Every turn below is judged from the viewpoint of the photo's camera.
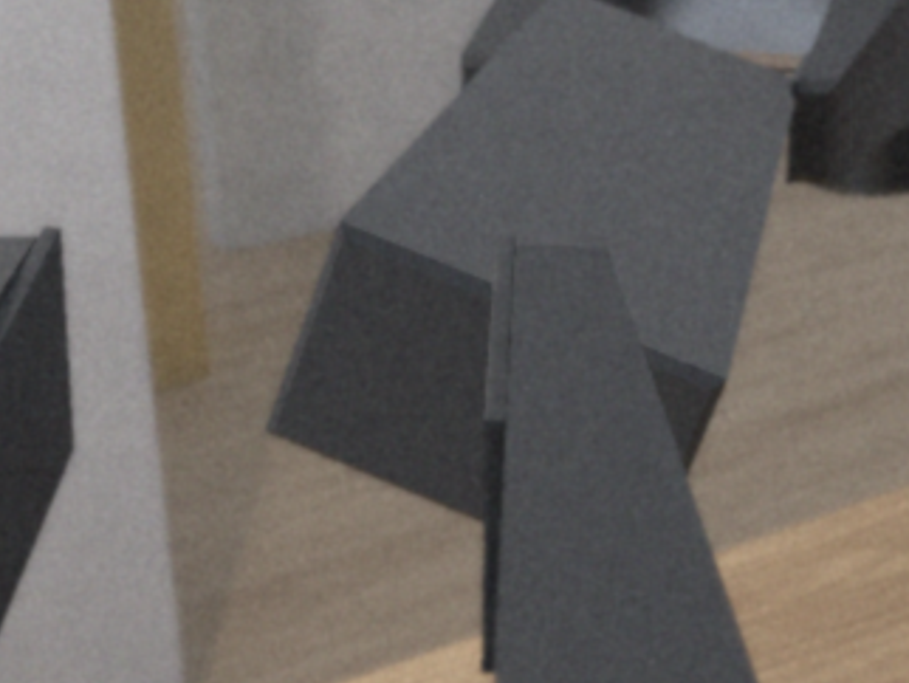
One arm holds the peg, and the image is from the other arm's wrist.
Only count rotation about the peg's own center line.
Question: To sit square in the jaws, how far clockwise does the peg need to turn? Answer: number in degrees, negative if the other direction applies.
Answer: -19

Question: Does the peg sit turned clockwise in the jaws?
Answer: yes
